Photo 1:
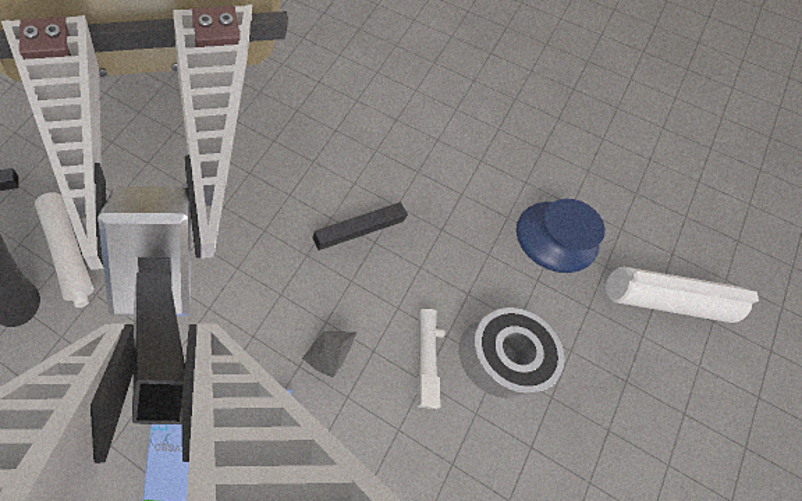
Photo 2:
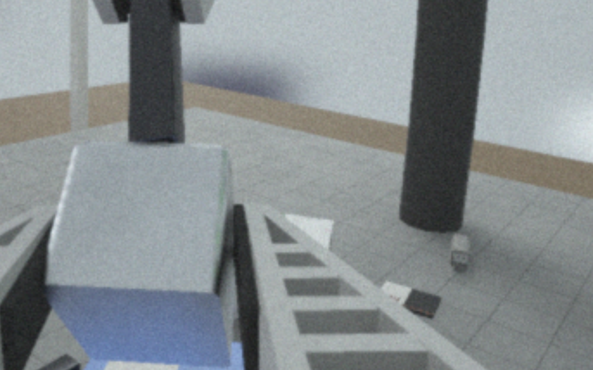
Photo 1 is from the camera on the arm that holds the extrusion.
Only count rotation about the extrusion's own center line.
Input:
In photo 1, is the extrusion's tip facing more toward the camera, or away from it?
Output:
away
